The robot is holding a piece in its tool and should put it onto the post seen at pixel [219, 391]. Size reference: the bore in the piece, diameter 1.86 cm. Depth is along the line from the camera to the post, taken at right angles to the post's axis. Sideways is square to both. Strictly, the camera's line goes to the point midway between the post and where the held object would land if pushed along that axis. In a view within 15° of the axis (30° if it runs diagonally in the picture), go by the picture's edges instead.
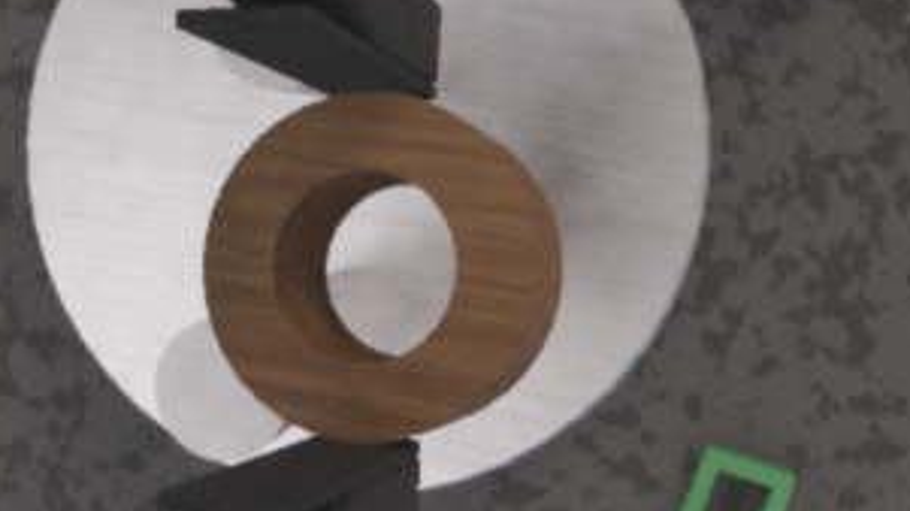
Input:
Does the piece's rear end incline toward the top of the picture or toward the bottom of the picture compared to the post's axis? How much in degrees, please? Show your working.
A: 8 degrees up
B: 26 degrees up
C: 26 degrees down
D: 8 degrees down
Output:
Leading end at (407, 271)
10 mm back along its center line: (379, 268)
If it were straight, that would be at (386, 280)
The difference has a component of 14.4 px toward the top of the picture
At about 9.98 px/mm, that's 14.4 / 9.98 = 1.4 mm
Its rear end leans asin(1.4 / 10) = 8° that way, so its leading end points toward the bottom of the picture
Final answer: A
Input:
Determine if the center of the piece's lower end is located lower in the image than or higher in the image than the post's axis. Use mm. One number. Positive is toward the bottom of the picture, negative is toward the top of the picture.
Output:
-2.3
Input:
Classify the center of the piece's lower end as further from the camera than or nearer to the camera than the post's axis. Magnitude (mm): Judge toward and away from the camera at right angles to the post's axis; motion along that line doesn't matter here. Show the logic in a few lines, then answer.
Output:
Leading end at (407, 271), post at (219, 391)
Gap along the axis ≈ 6.5 mm
Pushed straight on, it lands at (419, 265)
Its miss has a component of 235.6 px nearer to the camera
Scale that way ≈ 8.16 px/mm
Offset = 235.6 / 8.16 = 28.9 mm
Final answer: Nearer, 28.9 mm
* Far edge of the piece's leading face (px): (276, 339)
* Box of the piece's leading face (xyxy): [262, 115, 563, 427]
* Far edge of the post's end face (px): (163, 421)
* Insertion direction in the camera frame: [0.14, -0.17, 0.98]
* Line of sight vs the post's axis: 24 degrees
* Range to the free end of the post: 14.7 cm
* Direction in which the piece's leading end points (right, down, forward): [0.21, -0.05, 0.98]
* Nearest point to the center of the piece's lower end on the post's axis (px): (200, 402)
